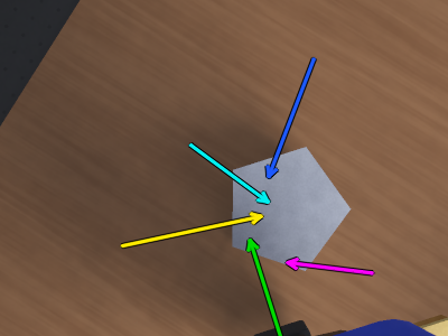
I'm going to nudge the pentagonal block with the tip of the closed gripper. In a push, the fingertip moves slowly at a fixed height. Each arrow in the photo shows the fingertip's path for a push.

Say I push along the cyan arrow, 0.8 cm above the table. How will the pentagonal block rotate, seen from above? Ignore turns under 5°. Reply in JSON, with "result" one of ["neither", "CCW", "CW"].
{"result": "neither"}

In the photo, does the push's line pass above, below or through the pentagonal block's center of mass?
Through it

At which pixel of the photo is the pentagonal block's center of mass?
[283, 211]

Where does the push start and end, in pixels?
From [190, 145] to [267, 201]
